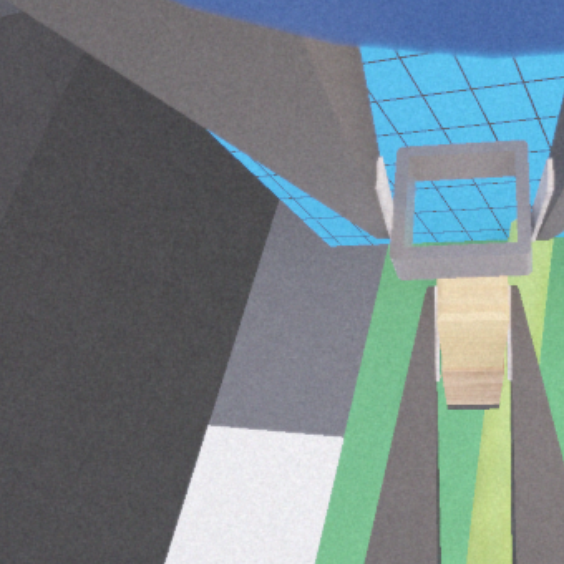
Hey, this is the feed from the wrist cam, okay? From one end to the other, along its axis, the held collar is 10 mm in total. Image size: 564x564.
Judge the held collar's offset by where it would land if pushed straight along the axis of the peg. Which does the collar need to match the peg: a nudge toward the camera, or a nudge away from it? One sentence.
It needs a nudge away from the camera.
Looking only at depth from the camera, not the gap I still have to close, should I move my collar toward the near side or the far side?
Toward the far side.
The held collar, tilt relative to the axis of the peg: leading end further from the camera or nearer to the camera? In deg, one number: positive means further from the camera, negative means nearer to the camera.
-6
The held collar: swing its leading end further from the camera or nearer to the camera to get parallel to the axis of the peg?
further
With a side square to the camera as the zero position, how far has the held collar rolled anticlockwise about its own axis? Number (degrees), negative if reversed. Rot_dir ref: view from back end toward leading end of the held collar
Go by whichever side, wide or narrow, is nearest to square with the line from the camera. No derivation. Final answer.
-9
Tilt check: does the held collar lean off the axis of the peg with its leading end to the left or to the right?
right
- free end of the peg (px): [472, 284]
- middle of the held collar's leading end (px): [465, 221]
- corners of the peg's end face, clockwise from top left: [442, 257], [501, 256], [503, 312], [442, 313]
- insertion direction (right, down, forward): [0.01, 0.37, 0.93]
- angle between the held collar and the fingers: 15°
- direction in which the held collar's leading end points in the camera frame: [0.10, 0.46, 0.88]
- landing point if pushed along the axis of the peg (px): [467, 298]
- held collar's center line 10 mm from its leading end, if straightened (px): [464, 201]
